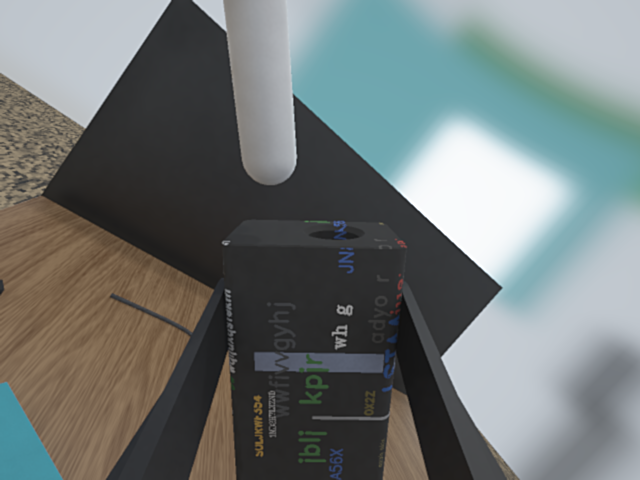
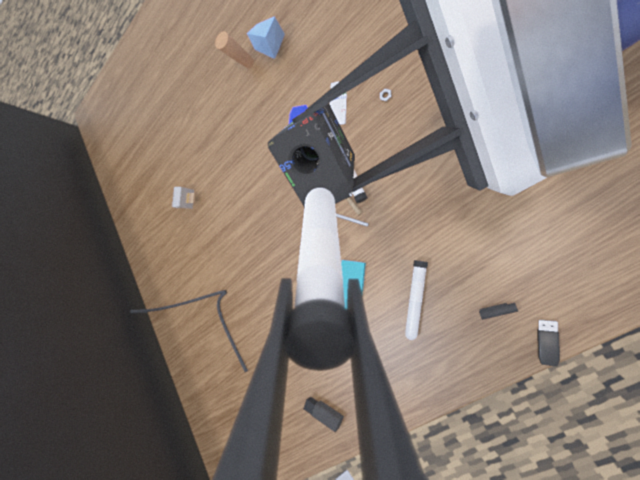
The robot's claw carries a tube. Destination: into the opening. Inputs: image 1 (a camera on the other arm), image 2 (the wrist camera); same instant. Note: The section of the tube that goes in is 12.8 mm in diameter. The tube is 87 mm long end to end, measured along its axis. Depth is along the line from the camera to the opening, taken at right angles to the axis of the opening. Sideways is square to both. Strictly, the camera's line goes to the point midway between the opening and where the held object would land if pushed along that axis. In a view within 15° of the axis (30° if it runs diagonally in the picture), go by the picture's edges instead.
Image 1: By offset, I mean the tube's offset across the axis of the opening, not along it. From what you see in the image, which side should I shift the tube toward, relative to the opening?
The right
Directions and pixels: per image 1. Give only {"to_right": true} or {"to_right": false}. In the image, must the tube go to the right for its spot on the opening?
{"to_right": true}
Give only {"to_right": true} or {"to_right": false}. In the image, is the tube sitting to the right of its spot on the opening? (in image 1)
{"to_right": false}
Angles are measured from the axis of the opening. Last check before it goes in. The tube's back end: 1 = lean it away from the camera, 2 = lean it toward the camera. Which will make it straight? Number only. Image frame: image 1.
1
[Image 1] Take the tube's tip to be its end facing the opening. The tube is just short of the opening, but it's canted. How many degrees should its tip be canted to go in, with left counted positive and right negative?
+4°
